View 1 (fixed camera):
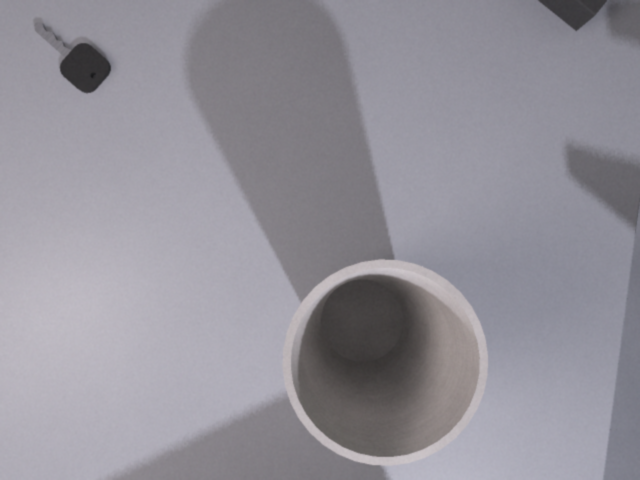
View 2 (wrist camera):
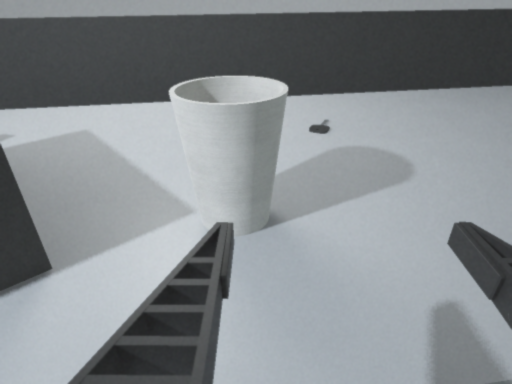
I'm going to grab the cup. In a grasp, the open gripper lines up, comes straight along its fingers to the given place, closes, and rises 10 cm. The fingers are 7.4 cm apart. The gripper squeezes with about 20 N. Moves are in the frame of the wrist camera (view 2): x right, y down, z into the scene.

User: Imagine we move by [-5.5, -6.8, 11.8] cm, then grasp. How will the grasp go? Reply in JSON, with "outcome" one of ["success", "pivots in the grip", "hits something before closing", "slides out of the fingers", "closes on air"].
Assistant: {"outcome": "hits something before closing"}

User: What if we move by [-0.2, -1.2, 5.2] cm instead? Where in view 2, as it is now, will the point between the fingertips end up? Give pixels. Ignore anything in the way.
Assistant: [312, 195]

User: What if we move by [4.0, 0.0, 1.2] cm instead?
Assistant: [438, 228]

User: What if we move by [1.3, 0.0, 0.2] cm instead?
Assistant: [377, 232]

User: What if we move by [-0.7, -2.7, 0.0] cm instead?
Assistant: [320, 154]
